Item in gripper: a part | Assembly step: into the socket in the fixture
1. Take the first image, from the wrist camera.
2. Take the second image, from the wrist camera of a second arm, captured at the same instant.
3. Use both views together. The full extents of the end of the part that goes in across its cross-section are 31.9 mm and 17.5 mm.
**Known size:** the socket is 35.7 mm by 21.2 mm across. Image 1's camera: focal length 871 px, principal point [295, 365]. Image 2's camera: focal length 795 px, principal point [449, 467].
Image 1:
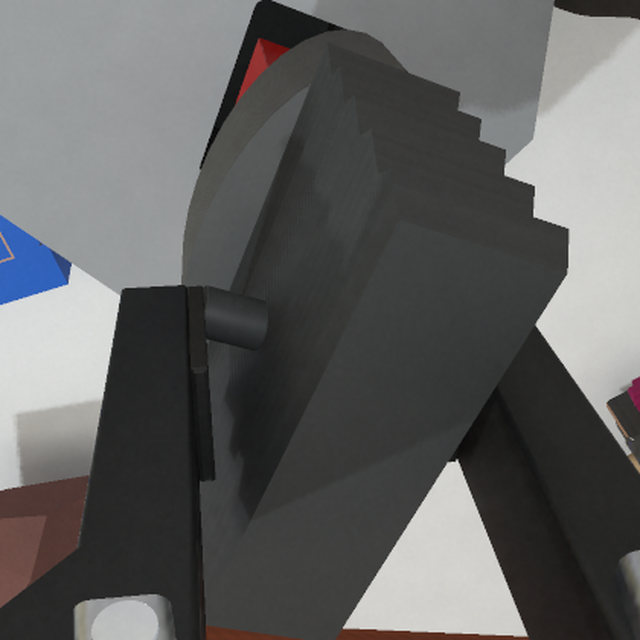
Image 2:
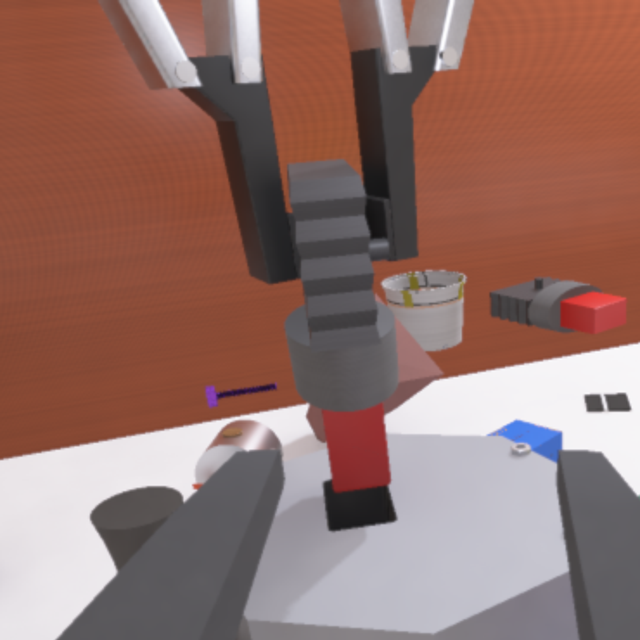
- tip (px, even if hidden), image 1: [272, 136]
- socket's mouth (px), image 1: [278, 108]
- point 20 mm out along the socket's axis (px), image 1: [290, 149]
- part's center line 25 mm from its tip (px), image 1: [288, 195]
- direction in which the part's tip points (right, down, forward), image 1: [-0.12, -0.59, 0.80]
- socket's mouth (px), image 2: [358, 500]
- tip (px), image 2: [358, 467]
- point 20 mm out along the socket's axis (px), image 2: [350, 443]
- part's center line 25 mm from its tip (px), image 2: [348, 393]
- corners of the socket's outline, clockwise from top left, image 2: [322, 480], [384, 471], [398, 521], [327, 532]
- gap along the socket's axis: 10.4 mm
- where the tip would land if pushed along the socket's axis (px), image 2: [362, 496]
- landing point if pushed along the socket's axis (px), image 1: [267, 115]
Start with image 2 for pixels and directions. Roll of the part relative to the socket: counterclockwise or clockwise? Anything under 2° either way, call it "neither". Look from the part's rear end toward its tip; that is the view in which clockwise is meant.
neither
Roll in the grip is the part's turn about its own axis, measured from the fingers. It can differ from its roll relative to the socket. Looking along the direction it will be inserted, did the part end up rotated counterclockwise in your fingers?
No
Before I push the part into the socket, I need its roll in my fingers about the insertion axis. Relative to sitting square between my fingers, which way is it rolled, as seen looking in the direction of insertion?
Clockwise
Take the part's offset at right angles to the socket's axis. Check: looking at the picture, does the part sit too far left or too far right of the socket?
Too far right
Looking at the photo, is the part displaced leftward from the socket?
No
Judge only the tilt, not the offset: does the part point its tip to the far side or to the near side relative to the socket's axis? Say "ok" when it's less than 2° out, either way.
ok
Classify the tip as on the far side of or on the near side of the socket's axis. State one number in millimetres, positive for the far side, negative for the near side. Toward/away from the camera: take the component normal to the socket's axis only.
2.1
